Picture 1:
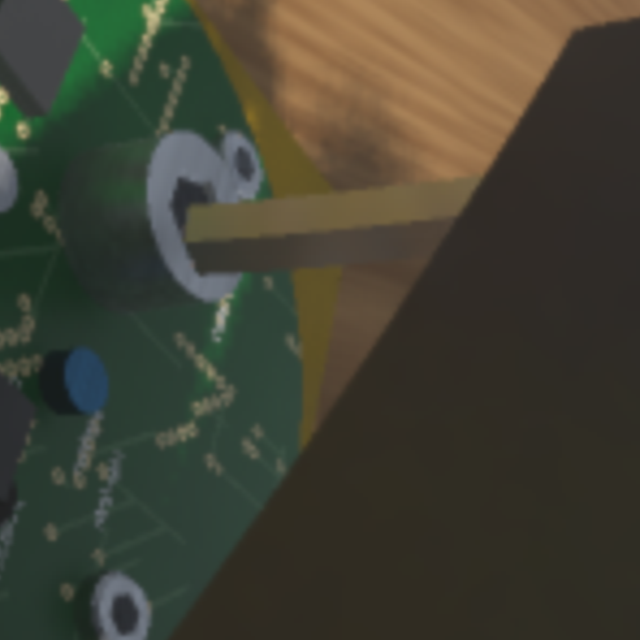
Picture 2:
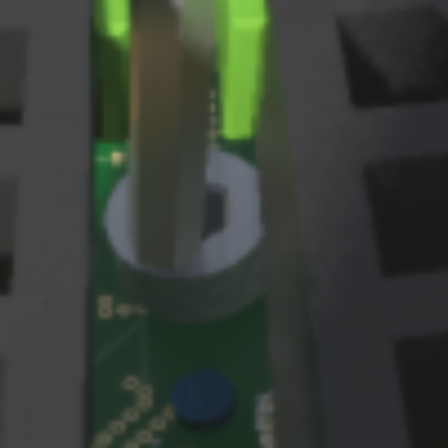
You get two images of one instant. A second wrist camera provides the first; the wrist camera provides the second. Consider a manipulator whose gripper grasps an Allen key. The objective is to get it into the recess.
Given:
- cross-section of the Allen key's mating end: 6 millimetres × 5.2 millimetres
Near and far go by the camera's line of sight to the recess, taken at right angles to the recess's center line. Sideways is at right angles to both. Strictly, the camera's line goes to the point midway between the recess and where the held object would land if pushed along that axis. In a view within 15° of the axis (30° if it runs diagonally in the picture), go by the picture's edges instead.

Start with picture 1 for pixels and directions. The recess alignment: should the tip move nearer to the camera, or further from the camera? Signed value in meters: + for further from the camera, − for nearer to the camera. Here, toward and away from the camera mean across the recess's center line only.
0.004
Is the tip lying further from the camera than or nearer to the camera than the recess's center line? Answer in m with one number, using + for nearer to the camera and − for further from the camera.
0.004
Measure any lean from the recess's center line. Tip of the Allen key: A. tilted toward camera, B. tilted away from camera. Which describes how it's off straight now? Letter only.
A
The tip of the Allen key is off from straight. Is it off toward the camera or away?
toward
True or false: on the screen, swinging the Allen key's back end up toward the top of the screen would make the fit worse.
False
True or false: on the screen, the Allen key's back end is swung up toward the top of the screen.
False
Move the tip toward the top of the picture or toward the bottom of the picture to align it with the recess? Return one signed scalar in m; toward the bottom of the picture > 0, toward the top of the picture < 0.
-0.002
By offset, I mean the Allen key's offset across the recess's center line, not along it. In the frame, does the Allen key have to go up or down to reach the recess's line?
It has to go up in the frame.
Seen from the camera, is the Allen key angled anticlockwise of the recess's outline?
Yes
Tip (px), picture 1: (198, 240)
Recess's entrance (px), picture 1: (199, 215)
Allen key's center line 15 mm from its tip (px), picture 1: (395, 222)
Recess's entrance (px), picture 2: (187, 211)
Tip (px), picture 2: (164, 244)
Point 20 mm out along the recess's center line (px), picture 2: (159, 72)
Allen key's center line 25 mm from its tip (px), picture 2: (169, 62)
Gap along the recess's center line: 0.002 m
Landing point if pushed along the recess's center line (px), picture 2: (167, 257)
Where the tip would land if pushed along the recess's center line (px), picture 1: (173, 244)
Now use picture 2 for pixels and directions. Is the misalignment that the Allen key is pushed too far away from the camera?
No
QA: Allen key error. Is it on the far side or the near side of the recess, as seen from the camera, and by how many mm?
Near side, 4 mm
